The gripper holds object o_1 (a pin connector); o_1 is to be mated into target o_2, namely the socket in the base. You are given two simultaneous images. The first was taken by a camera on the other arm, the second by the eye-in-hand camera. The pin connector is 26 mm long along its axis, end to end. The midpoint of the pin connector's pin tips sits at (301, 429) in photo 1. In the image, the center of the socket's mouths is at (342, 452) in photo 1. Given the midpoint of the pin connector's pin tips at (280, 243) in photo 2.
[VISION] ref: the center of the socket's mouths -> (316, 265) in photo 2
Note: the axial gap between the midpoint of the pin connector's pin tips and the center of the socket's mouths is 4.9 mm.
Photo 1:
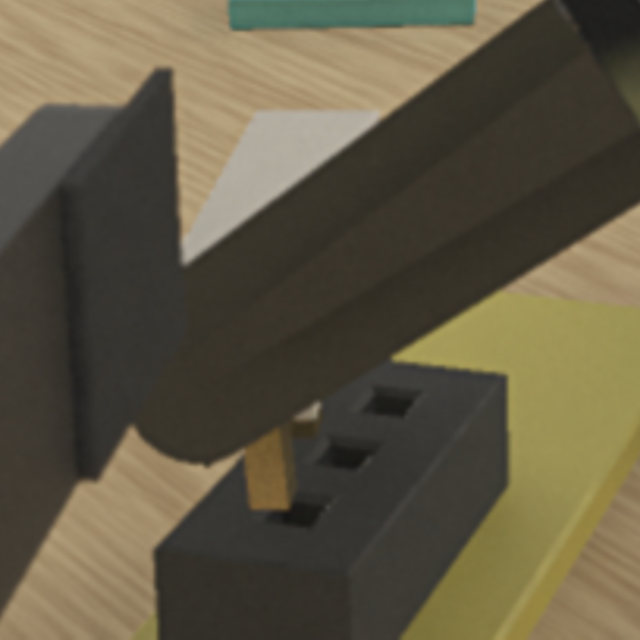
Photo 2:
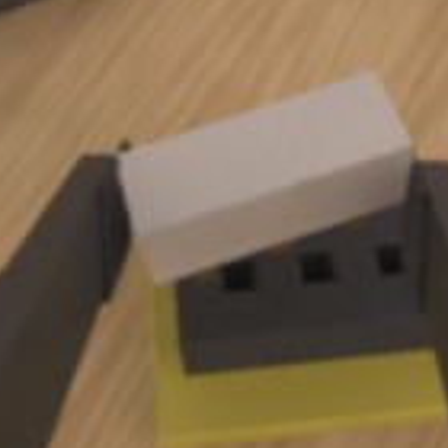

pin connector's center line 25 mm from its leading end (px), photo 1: (277, 203)
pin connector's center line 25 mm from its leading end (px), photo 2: (260, 155)
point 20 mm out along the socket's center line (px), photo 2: (320, 201)
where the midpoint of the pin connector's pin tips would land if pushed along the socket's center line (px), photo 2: (280, 257)
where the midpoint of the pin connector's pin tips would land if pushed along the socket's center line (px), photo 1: (303, 474)

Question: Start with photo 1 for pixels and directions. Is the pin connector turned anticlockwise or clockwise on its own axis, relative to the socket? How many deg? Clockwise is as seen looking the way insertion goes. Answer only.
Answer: anticlockwise, 11°

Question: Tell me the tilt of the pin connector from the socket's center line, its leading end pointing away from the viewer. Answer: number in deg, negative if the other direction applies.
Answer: 5

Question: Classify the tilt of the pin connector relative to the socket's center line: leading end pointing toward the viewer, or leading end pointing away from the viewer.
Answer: away

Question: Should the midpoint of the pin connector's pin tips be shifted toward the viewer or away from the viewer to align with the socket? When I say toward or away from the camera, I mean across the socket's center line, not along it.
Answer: away

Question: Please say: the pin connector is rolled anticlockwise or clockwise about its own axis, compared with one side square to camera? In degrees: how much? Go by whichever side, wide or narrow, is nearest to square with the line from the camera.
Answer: clockwise, 16°

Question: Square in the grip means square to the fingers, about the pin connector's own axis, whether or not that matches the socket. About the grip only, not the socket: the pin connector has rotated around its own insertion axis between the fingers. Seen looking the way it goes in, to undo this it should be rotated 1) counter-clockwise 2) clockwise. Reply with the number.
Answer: 2

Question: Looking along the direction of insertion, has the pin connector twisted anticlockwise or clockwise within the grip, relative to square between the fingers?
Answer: anticlockwise

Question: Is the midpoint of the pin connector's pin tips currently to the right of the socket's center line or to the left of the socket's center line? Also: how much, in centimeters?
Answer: left, 0.40 cm

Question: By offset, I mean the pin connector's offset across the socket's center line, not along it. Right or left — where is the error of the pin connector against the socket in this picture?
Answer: Left

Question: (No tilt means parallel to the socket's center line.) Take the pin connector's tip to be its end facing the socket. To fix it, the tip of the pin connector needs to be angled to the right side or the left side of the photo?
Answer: It needs to be angled to the left side.

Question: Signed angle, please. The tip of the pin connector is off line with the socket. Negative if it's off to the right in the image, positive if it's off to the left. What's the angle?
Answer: -3°
